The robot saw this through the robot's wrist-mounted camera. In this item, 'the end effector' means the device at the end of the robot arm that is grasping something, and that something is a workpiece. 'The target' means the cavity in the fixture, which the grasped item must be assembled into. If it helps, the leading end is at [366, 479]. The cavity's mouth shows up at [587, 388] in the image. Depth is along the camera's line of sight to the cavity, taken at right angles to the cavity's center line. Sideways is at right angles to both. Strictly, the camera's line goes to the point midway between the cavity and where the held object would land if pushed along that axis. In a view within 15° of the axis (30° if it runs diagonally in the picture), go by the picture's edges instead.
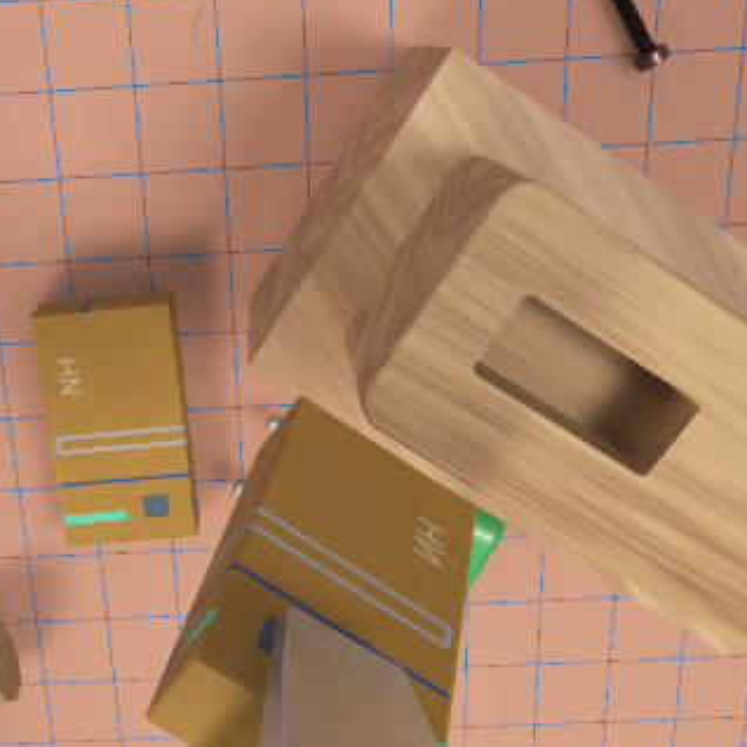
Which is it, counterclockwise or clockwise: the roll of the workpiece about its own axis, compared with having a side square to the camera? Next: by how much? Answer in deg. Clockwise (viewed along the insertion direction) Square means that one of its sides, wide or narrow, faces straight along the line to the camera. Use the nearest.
21° clockwise
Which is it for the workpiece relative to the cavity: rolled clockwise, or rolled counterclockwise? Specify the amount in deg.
0°
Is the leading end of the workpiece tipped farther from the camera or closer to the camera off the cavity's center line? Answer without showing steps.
closer
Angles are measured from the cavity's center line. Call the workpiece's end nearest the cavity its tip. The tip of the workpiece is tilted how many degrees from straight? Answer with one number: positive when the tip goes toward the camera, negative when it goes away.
+4°
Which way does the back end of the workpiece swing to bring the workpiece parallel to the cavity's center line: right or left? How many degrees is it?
18° right
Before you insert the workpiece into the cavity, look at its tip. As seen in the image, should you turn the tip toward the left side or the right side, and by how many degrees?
The left side, 18 degrees
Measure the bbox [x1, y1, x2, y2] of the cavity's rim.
[470, 292, 703, 479]
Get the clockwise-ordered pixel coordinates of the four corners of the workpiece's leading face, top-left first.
[301, 396], [474, 507], [426, 557], [260, 451]
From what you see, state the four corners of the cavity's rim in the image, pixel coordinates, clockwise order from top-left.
[527, 292], [703, 405], [643, 479], [470, 371]
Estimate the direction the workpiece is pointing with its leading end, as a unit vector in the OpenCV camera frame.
[0.25, -0.55, 0.80]
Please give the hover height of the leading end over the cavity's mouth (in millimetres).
3
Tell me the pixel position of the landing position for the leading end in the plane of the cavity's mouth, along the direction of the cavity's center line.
[364, 471]
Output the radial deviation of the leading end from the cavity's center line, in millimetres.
37
